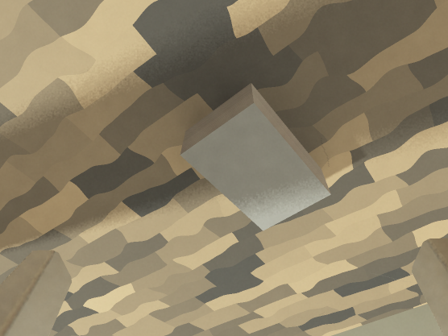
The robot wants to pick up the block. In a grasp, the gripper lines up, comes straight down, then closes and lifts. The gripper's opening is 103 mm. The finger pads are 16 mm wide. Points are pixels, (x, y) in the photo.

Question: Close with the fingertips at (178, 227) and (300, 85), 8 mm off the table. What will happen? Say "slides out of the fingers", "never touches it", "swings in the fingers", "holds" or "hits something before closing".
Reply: holds
